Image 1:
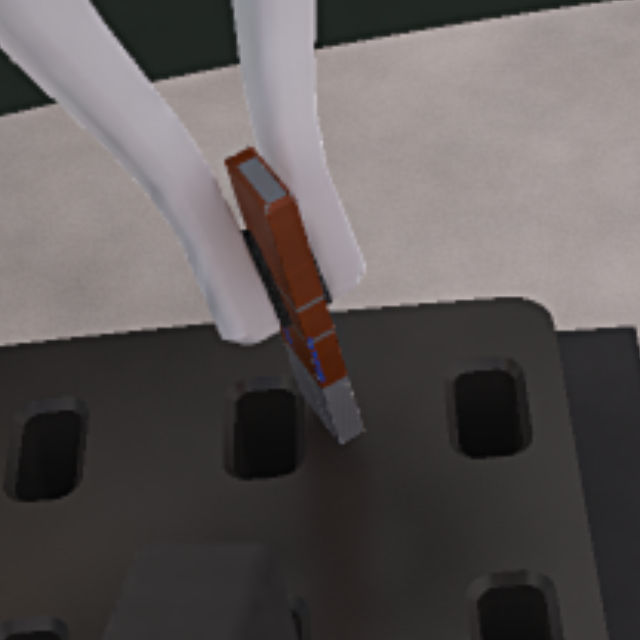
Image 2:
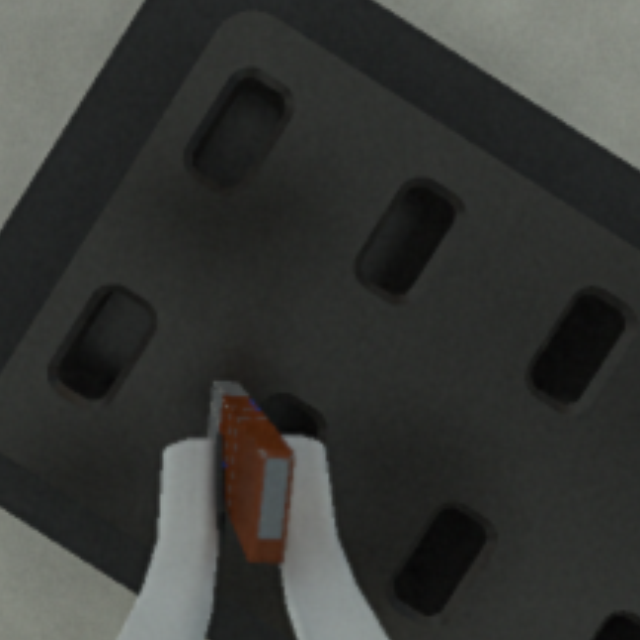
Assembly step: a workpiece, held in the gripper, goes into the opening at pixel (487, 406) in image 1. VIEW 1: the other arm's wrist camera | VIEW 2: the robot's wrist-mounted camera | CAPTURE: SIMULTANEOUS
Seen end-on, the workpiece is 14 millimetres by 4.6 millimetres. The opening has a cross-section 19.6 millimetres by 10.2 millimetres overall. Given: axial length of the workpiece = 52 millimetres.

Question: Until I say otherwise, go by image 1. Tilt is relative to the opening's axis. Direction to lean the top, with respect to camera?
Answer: Away from the camera.
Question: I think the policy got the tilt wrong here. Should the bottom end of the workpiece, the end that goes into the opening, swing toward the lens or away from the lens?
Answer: toward
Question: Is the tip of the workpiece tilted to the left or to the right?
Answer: The tip is tilted to the right.
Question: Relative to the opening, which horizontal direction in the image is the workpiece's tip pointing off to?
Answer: Right
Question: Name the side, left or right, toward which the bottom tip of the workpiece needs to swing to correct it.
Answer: left
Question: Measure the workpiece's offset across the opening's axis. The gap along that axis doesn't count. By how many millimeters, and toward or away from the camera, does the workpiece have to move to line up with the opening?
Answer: 0.9 mm away from the camera.
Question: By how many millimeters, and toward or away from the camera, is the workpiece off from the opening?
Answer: 0.9 mm toward the camera.
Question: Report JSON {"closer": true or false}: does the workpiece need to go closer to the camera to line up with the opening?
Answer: {"closer": false}
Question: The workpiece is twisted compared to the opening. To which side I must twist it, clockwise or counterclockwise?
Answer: Clockwise
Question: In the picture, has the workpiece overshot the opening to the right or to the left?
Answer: It has overshot to the left.
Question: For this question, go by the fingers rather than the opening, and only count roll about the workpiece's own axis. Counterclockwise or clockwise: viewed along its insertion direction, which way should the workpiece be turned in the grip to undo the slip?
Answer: It should be turned counterclockwise in the grip.
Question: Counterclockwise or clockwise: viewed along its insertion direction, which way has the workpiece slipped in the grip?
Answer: It has slipped clockwise in the grip.
